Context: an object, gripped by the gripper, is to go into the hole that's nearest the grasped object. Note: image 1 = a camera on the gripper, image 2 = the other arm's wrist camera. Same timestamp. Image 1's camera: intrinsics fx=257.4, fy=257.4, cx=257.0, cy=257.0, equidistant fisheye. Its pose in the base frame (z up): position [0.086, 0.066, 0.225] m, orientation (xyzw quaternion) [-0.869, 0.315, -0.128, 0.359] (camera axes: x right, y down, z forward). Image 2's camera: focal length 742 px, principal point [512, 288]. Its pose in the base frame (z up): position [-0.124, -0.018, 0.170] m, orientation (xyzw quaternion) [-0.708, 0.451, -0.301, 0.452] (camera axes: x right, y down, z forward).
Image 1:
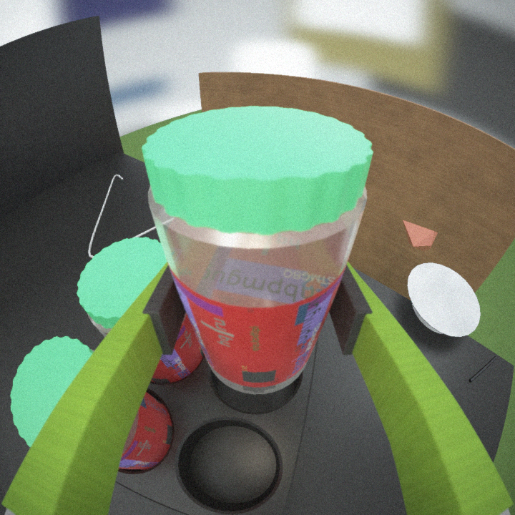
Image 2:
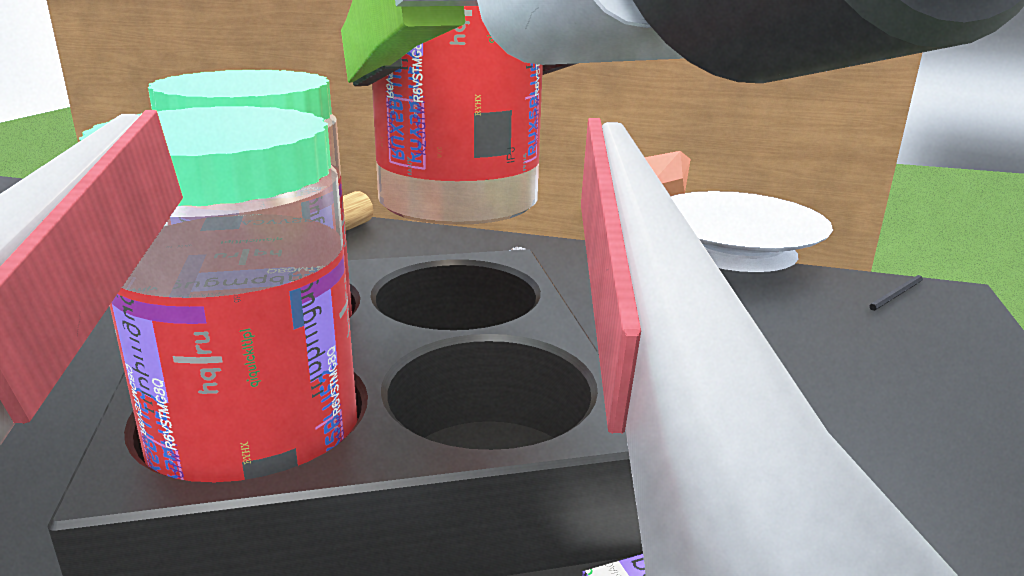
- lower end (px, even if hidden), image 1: [257, 345]
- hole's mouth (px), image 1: [255, 368]
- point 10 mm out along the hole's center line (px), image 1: [255, 363]
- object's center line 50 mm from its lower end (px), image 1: [257, 298]
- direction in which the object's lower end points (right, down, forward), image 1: [0.00, 0.70, 0.71]
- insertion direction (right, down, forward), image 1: [0.00, 0.70, 0.71]
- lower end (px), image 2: [458, 199]
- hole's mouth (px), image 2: [456, 291]
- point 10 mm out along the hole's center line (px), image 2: [456, 269]
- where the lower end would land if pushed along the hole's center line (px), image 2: [459, 290]
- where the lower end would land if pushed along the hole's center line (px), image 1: [257, 367]
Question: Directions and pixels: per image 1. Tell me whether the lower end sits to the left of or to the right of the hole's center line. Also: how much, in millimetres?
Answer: right, 1.7 mm
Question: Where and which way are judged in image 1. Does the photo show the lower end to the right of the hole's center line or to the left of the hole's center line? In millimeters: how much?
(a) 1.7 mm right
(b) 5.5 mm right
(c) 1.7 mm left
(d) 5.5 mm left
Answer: a
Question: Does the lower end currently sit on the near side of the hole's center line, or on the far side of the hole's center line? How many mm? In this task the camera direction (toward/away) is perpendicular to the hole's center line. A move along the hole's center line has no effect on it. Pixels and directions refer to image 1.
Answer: far side, 0.6 mm
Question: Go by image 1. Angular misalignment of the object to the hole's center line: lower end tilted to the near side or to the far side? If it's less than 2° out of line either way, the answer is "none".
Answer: none
